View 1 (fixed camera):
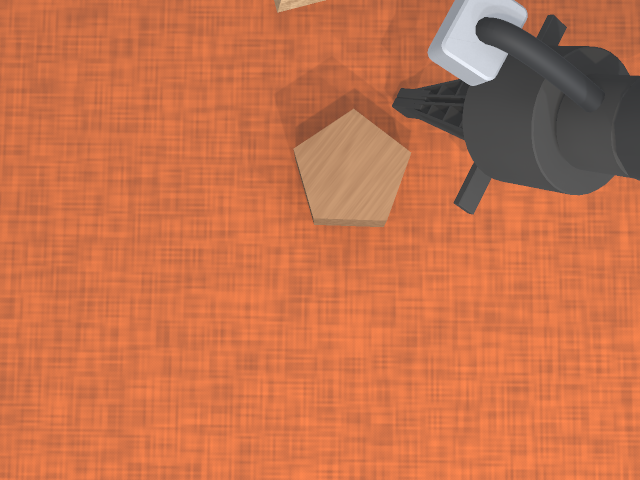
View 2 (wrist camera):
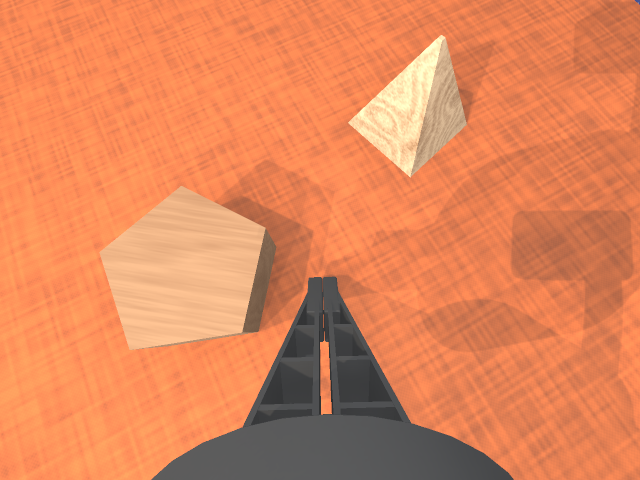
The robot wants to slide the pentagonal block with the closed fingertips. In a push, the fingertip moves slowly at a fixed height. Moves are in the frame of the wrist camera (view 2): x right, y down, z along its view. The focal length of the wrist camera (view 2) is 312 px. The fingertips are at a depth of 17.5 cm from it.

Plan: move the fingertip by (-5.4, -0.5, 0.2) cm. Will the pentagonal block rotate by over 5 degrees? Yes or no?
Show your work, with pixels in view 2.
The push goes from (322, 290) to (227, 279).
In view 2, it goes mostly left.
The center of mass is at (198, 272). Projected to the push's height, it's at (206, 276).
The push's line passes through the center of mass.
Pushing left, through the center of mass, slides it with almost no turn.
Answer: No
